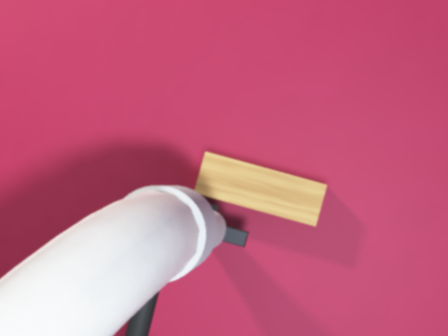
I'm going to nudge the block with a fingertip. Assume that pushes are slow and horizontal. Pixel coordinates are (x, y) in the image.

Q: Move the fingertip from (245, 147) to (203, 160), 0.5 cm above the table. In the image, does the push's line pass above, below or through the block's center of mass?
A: Above it

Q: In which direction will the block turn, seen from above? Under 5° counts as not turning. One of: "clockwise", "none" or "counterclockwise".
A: counterclockwise
